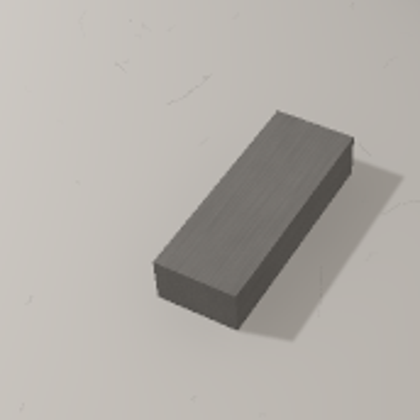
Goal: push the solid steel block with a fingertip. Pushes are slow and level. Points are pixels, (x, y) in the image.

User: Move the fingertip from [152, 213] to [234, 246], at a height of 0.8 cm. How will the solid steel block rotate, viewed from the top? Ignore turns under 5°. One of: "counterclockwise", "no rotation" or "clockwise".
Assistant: counterclockwise
